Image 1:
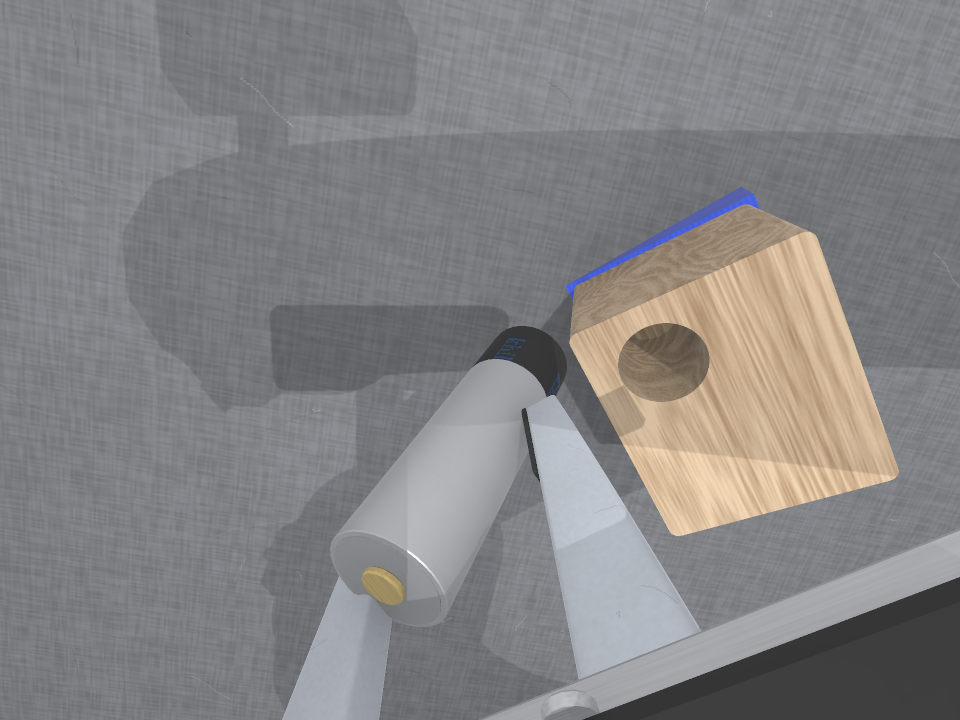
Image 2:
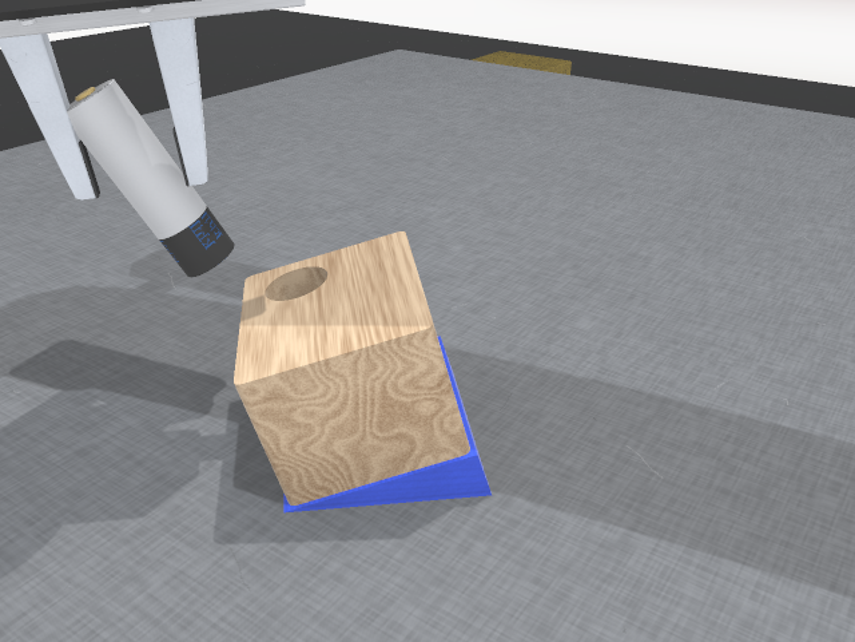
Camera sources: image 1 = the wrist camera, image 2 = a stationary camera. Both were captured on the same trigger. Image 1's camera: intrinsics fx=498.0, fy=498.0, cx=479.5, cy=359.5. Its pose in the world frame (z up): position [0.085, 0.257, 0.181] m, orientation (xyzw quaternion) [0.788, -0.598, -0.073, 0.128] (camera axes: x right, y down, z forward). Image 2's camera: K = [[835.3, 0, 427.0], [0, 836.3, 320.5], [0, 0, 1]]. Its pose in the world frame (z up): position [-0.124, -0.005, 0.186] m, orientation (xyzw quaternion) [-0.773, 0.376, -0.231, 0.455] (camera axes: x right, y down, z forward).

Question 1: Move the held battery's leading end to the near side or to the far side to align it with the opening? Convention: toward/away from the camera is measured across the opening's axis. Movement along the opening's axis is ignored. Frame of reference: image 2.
Near side

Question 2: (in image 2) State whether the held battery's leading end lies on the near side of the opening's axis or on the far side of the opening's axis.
Far side

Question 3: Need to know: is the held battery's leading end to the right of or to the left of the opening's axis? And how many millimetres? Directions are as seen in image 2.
Left, 25.2 mm

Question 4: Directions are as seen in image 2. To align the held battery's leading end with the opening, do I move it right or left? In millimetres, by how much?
Right, 25.2 mm

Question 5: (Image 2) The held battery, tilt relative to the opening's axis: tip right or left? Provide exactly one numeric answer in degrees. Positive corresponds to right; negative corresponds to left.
13
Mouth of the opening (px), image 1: (662, 363)
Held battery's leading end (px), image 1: (528, 361)
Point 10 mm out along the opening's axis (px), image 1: (668, 380)
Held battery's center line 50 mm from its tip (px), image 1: (443, 492)
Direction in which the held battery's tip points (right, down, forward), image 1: [0.39, -0.48, 0.78]
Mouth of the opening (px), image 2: (296, 283)
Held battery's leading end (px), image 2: (211, 259)
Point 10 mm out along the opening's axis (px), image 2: (287, 258)
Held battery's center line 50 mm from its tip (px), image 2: (125, 146)
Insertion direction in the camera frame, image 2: [0.25, 0.83, 0.50]
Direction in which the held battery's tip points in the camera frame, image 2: [0.47, 0.74, 0.48]
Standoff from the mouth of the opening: 9.9 mm
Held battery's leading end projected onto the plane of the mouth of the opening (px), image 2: (221, 282)
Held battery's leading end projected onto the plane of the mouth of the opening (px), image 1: (532, 346)
